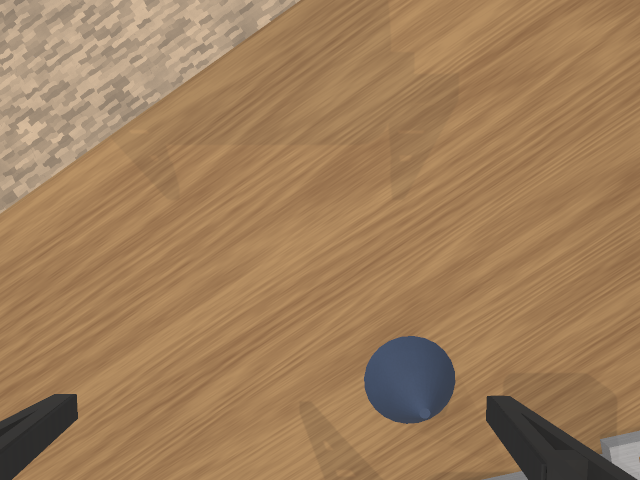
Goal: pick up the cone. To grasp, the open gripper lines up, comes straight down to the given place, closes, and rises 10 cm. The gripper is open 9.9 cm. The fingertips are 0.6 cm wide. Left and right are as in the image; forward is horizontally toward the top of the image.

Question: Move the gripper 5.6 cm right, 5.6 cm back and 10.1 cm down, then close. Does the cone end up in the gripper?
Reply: No.
